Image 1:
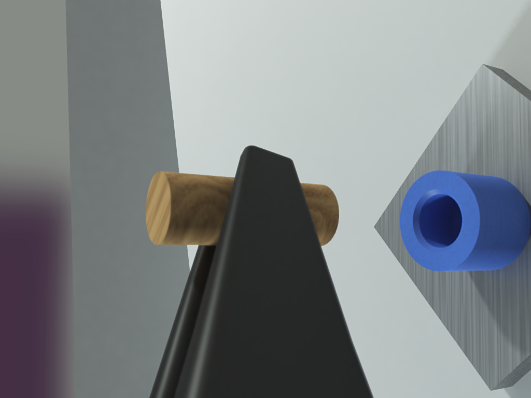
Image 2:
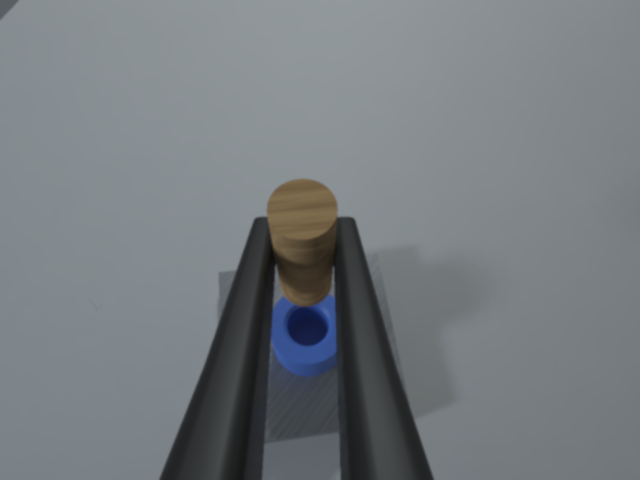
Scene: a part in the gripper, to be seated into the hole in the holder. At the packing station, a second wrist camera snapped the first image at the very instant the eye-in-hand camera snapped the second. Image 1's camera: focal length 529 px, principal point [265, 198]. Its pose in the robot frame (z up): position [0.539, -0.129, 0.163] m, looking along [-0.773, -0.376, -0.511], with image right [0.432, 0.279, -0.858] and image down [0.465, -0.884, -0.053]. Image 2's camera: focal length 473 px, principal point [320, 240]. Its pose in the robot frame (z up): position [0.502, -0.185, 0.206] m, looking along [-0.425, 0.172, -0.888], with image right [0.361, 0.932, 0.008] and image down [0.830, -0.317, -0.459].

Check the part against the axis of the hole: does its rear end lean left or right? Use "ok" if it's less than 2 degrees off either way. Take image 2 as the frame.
ok
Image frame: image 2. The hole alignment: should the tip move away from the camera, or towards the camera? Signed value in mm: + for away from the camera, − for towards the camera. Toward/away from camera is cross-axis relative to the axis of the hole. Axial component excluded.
0.1
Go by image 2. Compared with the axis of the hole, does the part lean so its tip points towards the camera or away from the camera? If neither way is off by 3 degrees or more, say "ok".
ok
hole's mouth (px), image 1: [436, 220]
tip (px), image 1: [319, 215]
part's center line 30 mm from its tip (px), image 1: [188, 209]
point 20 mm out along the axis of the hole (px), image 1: [376, 217]
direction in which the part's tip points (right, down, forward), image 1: [0.86, 0.05, 0.51]
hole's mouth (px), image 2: [307, 324]
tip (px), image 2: [306, 281]
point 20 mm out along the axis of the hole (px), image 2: [306, 303]
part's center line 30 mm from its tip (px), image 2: [303, 223]
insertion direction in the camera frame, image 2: [-0.01, 0.46, 0.89]
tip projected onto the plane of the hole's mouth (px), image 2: [308, 324]
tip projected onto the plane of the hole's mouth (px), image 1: [436, 220]
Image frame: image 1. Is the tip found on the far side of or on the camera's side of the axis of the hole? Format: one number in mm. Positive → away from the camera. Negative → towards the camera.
-0.1
